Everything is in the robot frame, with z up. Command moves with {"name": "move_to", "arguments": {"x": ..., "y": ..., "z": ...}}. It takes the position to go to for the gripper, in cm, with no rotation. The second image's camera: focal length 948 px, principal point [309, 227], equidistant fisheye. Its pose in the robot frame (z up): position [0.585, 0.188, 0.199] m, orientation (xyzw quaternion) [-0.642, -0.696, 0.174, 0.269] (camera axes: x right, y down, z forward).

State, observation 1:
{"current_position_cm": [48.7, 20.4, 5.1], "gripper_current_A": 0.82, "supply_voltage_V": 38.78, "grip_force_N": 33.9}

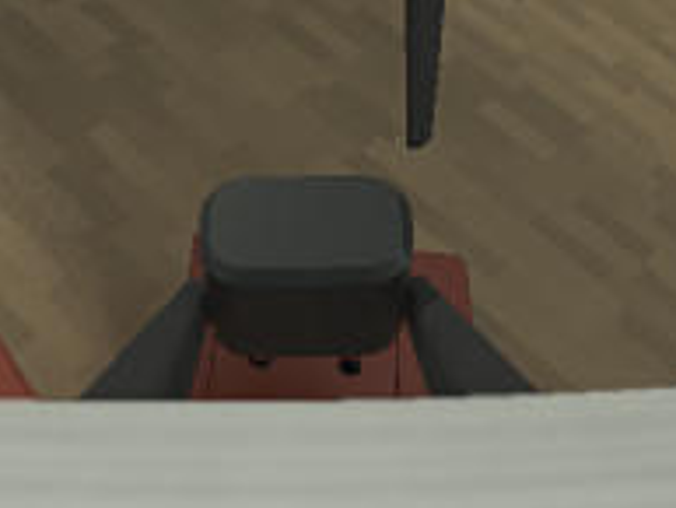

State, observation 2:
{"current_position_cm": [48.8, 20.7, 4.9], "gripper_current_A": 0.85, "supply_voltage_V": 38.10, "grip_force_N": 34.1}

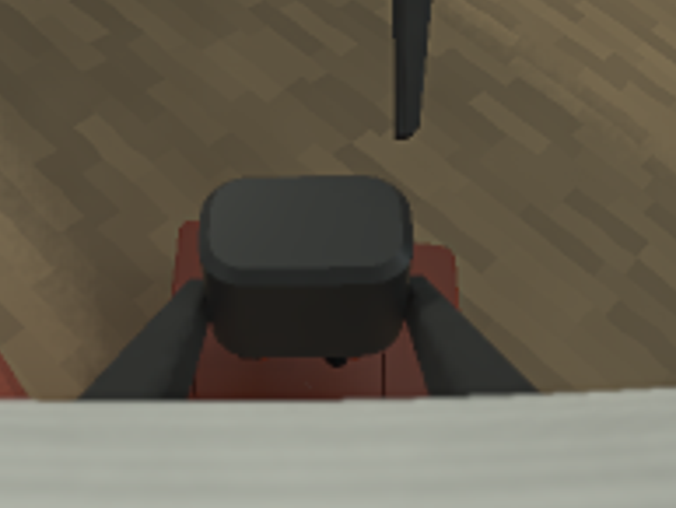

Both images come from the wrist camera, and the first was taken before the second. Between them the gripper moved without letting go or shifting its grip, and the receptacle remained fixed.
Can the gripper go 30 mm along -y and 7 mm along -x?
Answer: {"name": "move_to", "arguments": {"x": 48.1, "y": 17.7, "z": 4.9}}
